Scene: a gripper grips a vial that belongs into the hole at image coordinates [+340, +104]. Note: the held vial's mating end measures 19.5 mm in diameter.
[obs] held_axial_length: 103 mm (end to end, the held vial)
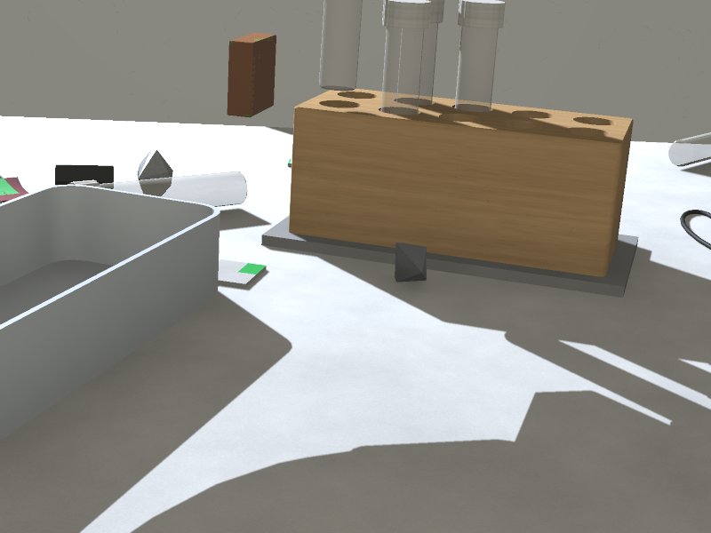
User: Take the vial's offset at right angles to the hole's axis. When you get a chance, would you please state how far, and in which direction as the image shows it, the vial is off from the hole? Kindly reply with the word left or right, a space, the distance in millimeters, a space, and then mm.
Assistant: left 2 mm

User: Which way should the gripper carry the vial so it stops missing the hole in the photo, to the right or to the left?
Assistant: It should carry it to the right.

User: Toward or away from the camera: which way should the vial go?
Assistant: Away from the camera

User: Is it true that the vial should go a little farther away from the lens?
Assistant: Yes
